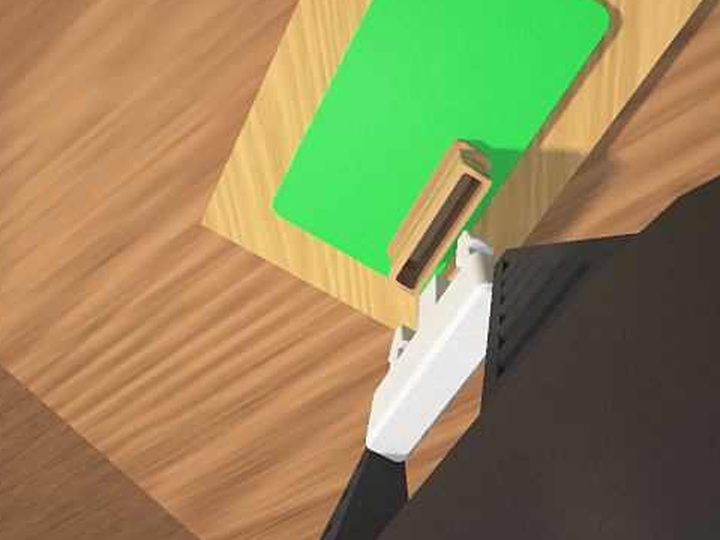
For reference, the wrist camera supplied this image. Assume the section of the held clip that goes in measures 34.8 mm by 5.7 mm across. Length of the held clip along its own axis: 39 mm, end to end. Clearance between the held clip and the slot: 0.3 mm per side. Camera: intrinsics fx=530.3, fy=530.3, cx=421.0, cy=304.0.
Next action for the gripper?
Move the held clip 0.0058 m to the near side. Then guide it straight in.
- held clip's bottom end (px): (438, 289)
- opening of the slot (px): (437, 234)
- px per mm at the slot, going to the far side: 3.6
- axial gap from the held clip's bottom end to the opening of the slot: 0.0235 m
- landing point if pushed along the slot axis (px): (438, 254)
